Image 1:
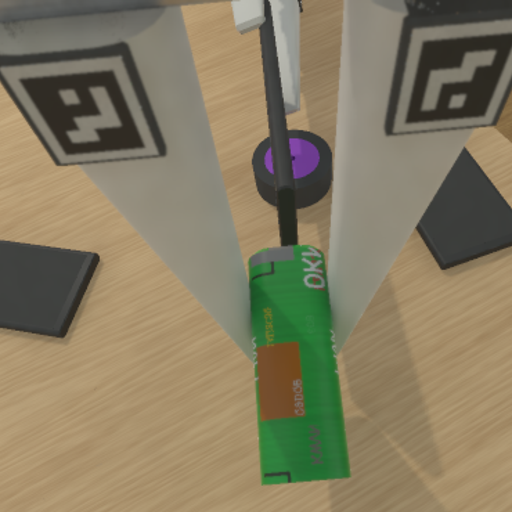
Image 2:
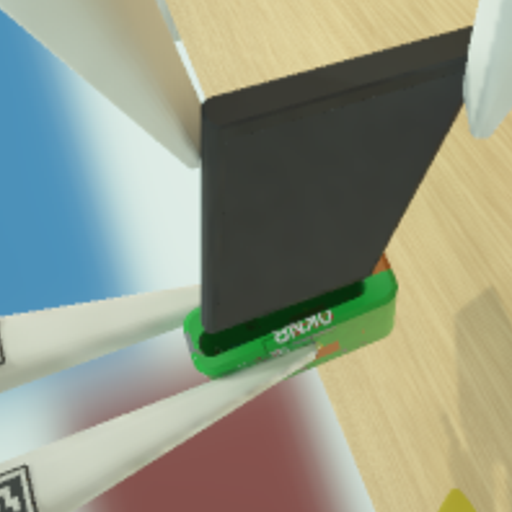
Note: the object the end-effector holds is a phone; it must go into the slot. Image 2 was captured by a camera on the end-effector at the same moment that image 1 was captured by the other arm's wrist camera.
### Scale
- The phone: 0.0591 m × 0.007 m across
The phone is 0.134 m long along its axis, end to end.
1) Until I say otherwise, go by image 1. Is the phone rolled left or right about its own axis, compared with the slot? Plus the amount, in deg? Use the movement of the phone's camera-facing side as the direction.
0°

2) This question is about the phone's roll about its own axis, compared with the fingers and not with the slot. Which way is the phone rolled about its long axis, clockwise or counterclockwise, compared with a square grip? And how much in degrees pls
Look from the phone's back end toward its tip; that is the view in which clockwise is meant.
Counterclockwise, 17°

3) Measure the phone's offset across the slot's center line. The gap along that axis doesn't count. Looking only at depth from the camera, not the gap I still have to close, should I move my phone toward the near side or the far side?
Toward the near side.

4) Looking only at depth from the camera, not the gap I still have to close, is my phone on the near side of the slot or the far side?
It's on the far side.

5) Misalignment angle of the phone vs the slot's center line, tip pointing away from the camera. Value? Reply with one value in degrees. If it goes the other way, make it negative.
-12
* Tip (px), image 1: (289, 244)
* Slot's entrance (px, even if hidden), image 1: (293, 288)
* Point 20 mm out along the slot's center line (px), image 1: (289, 242)
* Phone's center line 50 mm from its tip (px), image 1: (280, 161)
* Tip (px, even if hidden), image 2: (289, 295)
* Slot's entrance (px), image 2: (282, 313)
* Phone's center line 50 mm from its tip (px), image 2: (305, 238)
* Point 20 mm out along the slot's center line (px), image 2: (276, 301)
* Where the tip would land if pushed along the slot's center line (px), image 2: (295, 308)
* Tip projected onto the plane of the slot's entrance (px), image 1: (294, 293)
